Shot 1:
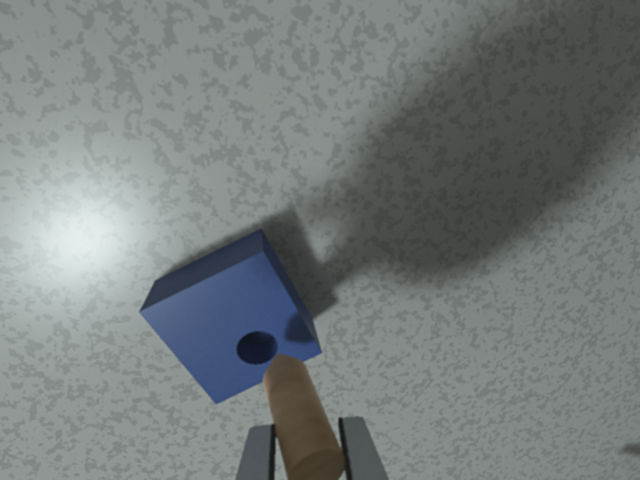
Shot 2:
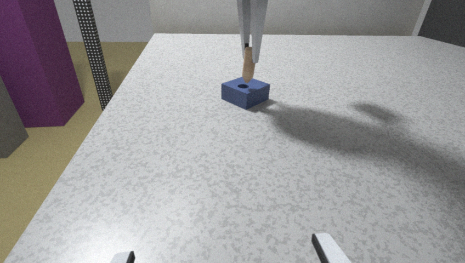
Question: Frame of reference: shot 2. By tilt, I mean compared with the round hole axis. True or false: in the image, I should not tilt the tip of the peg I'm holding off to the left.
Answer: True
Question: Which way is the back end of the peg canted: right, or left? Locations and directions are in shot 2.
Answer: It's canted right.
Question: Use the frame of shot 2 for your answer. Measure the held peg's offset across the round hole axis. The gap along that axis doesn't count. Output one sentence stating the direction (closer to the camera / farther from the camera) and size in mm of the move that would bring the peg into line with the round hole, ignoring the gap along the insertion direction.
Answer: Move it 6 mm farther from the camera.
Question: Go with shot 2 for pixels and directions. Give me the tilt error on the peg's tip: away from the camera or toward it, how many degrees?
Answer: Away from the camera, 6.7°
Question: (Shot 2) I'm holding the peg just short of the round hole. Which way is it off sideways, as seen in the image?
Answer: Right.
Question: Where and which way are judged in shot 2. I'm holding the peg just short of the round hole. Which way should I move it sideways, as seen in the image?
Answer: Left.
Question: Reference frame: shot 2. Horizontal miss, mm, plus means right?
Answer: 4 mm
